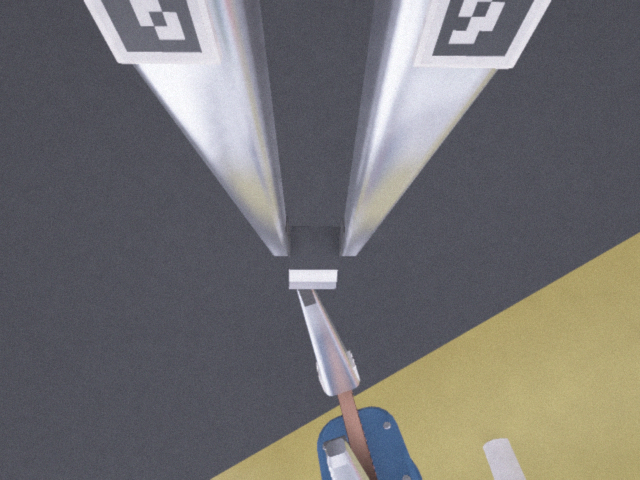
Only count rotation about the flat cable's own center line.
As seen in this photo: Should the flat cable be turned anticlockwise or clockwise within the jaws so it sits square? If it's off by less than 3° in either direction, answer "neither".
clockwise
